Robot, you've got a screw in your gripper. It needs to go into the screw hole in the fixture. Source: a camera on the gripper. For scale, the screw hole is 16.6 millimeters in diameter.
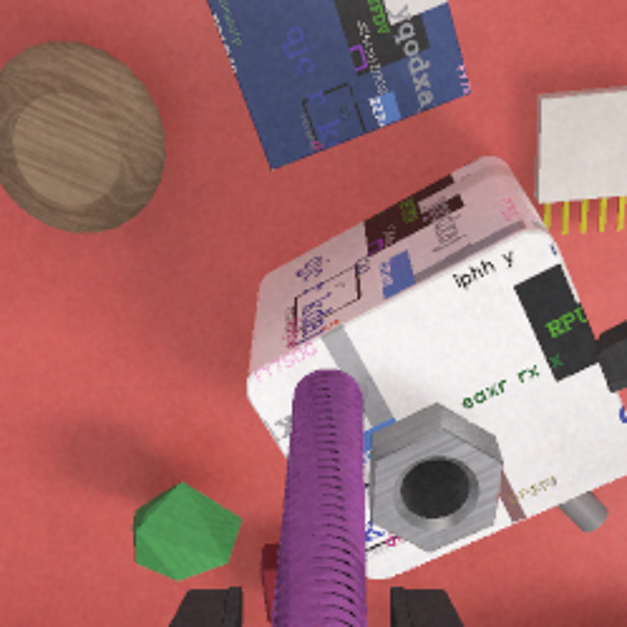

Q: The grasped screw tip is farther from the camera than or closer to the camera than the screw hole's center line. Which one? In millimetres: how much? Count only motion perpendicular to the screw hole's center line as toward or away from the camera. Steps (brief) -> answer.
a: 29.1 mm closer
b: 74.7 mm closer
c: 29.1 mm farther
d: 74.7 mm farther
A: Leading end at x=328, y=398, screw hole at x=435, y=493
Gap along the axis ≈ 1.9 mm
Pushed straight in, it lands at x=328, y=394
Its miss has a component of 111.4 px closer to the camera
Scale that way ≈ 3.83 px/mm
Offset = 111.4 / 3.83 = 29.1 mm
So: a

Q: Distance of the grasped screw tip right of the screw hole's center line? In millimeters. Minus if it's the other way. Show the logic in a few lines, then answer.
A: Leading end at x=328, y=398, screw hole at x=435, y=493
Gap along the axis ≈ 1.9 mm
Pushed straight in, it lands at x=328, y=394
Its miss has a component of 95.8 px left
Scale that way ≈ 4.34 px/mm
Offset = 95.8 / 4.34 = 22.1 mm
So: -22.1

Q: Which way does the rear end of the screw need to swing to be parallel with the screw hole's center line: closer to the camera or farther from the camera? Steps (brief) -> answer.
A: If it were straight, the screw would be seen about 26° from end-on
It's seen about 30° from end-on
Its rear end leans 30 - 26 = 4° farther from the camera, so its leading end points closer to the camera
So: Closer

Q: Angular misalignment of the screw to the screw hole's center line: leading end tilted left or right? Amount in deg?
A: Right, 2°
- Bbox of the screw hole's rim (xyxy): [401, 463, 470, 522]
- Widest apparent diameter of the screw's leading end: 64 px
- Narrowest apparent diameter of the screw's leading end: 56 px
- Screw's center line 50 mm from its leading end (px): x=322, y=534
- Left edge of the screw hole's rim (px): x=401, y=497
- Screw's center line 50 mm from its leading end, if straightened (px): x=330, y=519
